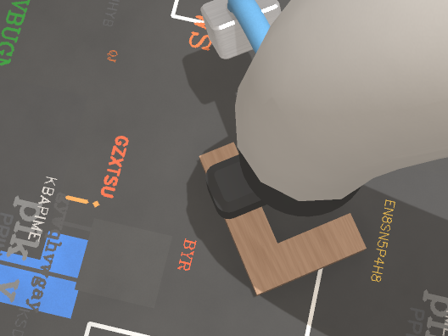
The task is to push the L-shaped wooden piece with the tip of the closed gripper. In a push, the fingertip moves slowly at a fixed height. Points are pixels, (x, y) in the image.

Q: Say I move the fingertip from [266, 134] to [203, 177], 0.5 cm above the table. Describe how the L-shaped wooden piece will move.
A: It slides, and turns counterclockwise by about 30° (seen from above).
